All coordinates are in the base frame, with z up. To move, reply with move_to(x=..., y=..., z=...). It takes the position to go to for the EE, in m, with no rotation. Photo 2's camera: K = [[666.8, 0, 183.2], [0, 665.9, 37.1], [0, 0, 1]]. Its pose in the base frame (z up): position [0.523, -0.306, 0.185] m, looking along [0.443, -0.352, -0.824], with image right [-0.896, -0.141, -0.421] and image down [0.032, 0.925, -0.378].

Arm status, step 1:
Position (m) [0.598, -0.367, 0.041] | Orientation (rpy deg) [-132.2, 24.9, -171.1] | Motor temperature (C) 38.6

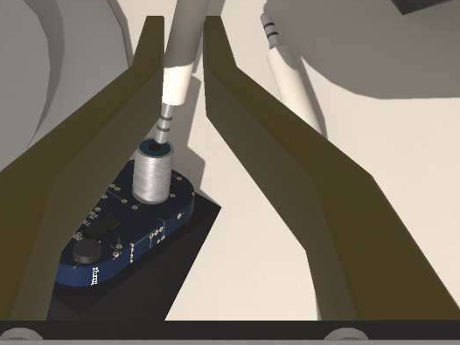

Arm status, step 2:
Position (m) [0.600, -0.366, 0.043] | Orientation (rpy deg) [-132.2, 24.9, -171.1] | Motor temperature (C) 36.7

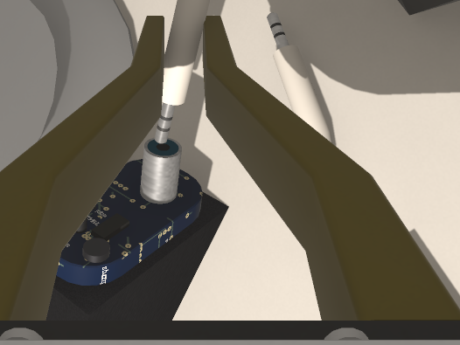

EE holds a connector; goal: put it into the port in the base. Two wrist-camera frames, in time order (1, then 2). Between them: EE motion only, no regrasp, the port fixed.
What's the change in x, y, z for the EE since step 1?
[0.002, 0.001, 0.002]
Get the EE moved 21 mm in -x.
move_to(x=0.579, y=-0.366, z=0.043)
